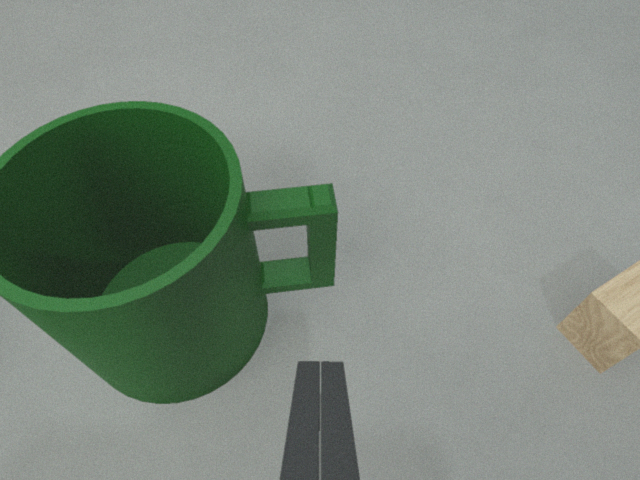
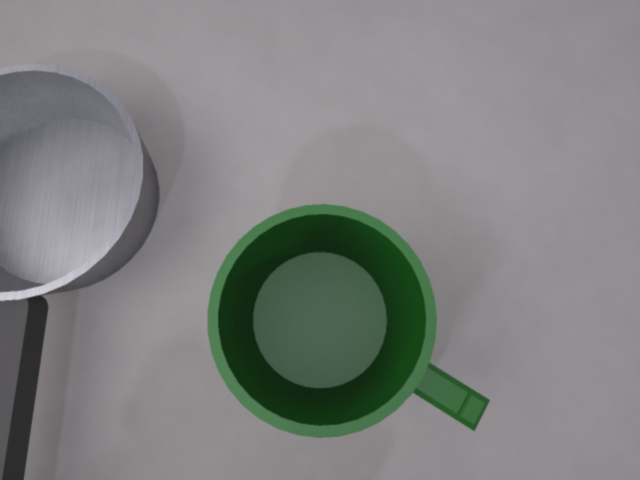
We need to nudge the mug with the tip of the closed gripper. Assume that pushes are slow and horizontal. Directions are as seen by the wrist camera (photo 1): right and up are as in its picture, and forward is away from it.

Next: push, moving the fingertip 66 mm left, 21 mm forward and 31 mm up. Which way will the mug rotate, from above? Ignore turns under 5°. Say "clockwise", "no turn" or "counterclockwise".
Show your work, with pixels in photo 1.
The push goes from (320, 382) to (111, 264).
In photo 1, it goes mostly left.
The center of mass is at (173, 271). Projected to the push's height, it's at (156, 238).
The push's line passes below the center of mass.
Pushing left, below the center of mass, turns it clockwise.
Answer: clockwise
